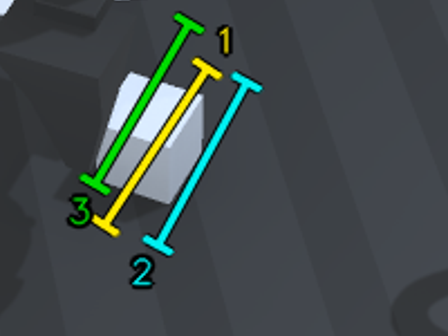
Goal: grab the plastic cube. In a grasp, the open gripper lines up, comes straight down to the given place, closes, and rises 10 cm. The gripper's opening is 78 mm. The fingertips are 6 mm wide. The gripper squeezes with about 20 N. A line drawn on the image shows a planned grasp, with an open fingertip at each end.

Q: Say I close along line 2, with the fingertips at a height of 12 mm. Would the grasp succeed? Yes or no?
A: No
